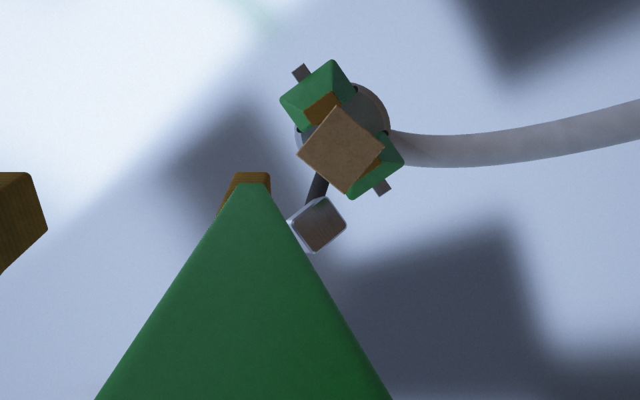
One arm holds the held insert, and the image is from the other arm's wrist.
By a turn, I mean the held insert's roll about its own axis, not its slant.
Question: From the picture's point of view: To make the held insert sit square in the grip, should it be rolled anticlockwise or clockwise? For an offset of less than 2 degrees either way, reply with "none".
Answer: clockwise
